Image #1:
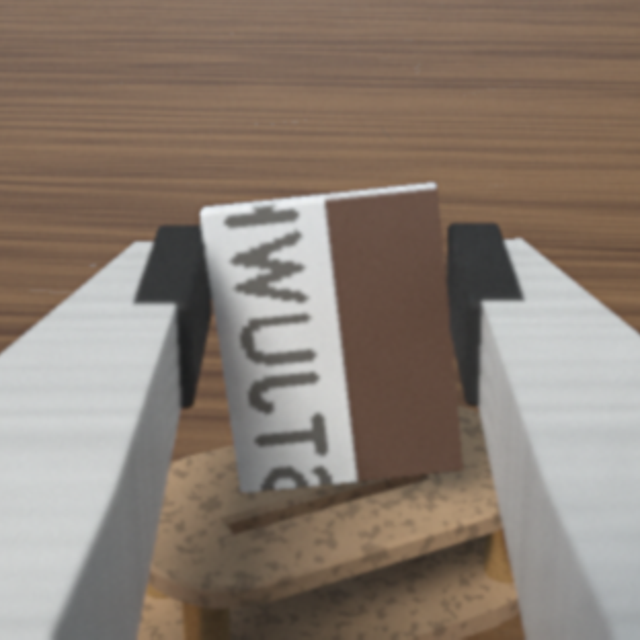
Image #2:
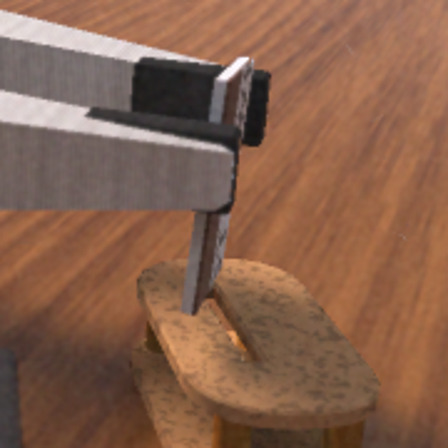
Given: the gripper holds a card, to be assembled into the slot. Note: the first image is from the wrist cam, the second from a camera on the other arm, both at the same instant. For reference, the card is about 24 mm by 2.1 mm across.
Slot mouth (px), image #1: [331, 496]
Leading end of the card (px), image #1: [352, 477]
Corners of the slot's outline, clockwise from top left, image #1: [226, 519], [421, 465], [431, 475], [234, 531]
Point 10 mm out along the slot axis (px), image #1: [331, 418]
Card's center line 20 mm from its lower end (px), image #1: [331, 306]
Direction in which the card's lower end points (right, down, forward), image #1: [0.11, 0.96, 0.26]
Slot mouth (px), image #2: [230, 320]
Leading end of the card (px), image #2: [202, 289]
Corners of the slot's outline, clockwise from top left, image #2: [199, 284], [214, 284], [264, 360], [247, 360]
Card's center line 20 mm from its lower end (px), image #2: [223, 152]
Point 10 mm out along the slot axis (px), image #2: [236, 255]
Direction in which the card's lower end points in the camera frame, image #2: [-0.11, 0.97, 0.19]
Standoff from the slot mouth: 5 mm
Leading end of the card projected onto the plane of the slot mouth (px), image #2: [199, 321]
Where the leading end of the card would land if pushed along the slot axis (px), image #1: [352, 517]
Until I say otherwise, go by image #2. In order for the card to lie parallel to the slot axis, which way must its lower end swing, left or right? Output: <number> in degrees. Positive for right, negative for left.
3
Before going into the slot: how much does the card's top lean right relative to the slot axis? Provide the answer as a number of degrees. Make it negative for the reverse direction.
3
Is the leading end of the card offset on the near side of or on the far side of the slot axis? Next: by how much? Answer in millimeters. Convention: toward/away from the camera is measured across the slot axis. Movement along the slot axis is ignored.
2 mm to the near side
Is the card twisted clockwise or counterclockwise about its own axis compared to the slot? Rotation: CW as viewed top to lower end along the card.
Clockwise
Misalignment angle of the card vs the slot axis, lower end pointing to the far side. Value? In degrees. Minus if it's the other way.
-6
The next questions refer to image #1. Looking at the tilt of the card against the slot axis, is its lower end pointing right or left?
Right
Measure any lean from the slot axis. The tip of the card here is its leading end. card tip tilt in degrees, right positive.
6
